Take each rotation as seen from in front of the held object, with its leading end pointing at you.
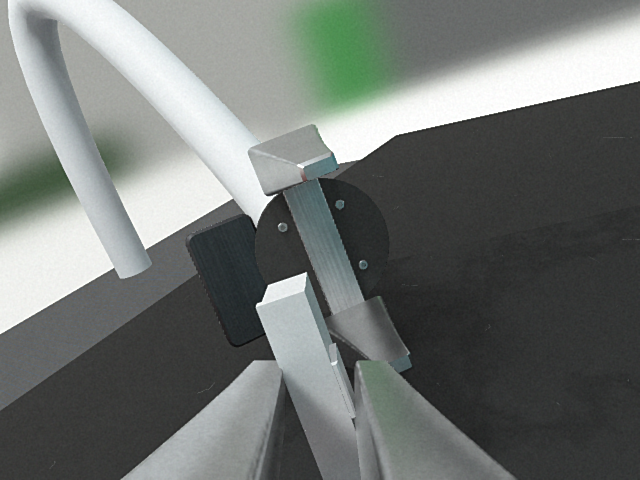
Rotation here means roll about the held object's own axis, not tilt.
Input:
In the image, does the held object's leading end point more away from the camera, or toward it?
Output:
Away
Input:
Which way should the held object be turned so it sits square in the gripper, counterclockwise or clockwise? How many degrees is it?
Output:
19° counterclockwise
